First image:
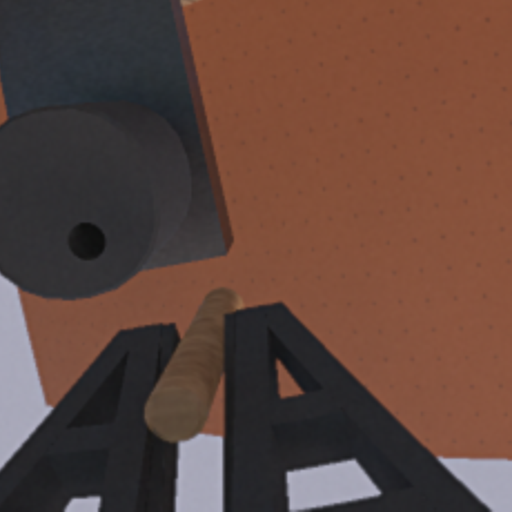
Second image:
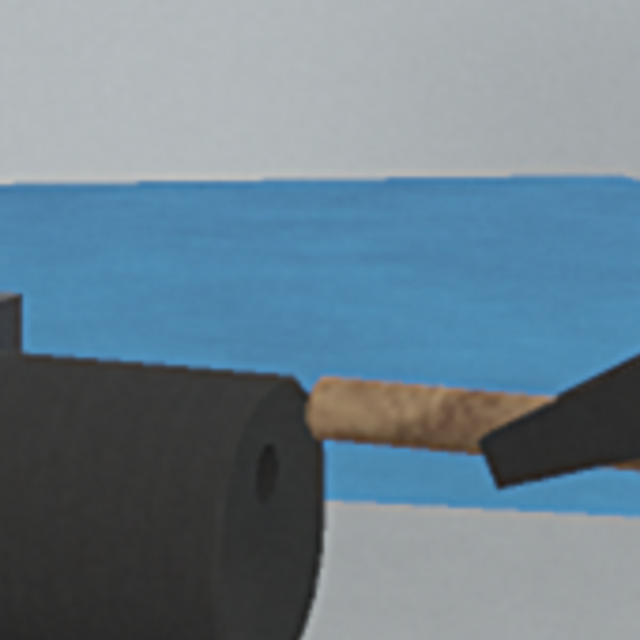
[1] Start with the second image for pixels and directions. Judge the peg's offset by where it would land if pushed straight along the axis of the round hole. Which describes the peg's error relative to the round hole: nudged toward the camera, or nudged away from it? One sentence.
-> It's nudged toward the camera.
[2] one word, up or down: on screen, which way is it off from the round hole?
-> up
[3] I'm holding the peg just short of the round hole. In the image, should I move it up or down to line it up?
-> down
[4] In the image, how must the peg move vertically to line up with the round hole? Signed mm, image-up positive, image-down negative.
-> -5.7 mm
